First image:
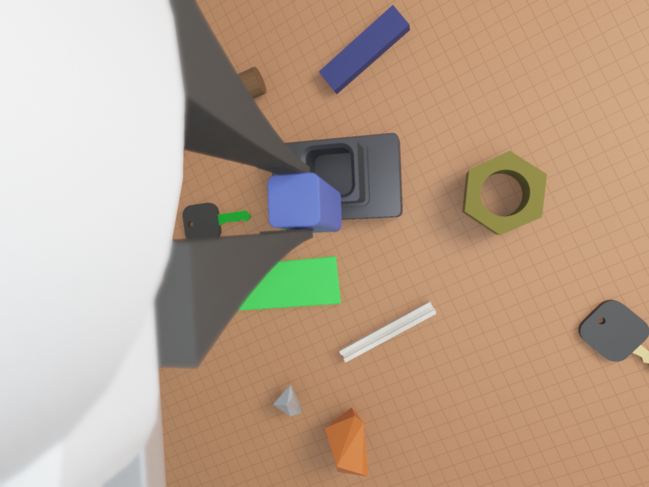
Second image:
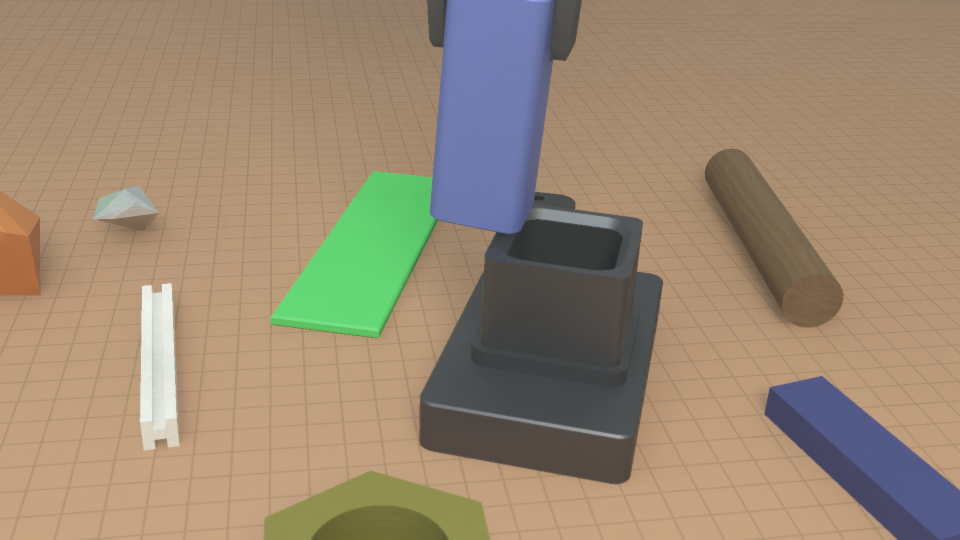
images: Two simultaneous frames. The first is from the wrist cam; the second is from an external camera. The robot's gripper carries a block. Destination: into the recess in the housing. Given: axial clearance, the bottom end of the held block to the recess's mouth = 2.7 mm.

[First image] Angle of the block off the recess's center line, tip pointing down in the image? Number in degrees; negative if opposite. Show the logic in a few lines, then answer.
Tip at (320, 211)
50 mm back along its center line: (295, 201)
If it were straight, that would be at (292, 209)
The difference has a component of 8.0 px up in the image
At about 2.4 px/mm, that's 8.0 / 2.4 = 3.3 mm
Its rear end leans asin(3.3 / 50) = 4° that way, so its tip points down in the image
Final answer: 4
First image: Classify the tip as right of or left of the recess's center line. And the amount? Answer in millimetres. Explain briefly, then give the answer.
Tip at (320, 211), recess at (327, 171)
Gap along the axis ≈ 2.7 mm
Pushed straight in, it lands at (322, 212)
Its miss has a component of 5.6 px left
Scale that way ≈ 1.84 px/mm
Offset = 5.6 / 1.84 = 3.0 mm
Final answer: left, 3.0 mm
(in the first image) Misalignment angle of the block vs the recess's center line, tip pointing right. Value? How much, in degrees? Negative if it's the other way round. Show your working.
Tip at (320, 211)
50 mm back along its center line: (295, 201)
If it were straight, that would be at (292, 209)
The difference has a component of 3.2 px right
At about 2.3 px/mm, that's 3.2 / 2.3 = 1.4 mm
Its rear end leans asin(1.4 / 50) = 2° that way, so its tip points left
Final answer: -2
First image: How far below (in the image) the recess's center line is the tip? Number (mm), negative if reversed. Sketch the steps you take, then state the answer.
Tip at (320, 211), recess at (327, 171)
Gap along the axis ≈ 2.7 mm
Pushed straight in, it lands at (322, 212)
Its miss has a component of 40.4 px down in the image
Scale that way ≈ 1.9 px/mm
Offset = 40.4 / 1.9 = 21.3 mm
Final answer: 21.3
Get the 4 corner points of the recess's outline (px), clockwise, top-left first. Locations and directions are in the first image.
(304, 150), (349, 146), (351, 193), (306, 196)
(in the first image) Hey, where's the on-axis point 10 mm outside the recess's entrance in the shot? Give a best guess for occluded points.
(323, 169)
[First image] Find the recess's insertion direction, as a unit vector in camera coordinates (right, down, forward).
[0.23, -0.05, 0.97]
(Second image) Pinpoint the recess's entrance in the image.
(566, 237)
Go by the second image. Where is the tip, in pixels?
(482, 208)
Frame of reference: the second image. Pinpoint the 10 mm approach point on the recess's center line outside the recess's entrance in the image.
(570, 198)
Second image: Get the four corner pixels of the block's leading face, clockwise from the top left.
(451, 182), (534, 198), (516, 236), (428, 218)
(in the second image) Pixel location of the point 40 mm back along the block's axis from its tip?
(500, 45)
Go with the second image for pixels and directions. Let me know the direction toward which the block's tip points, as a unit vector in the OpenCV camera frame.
[-0.10, 0.86, 0.50]
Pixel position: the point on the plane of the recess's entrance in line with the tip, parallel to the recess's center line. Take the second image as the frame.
(482, 218)
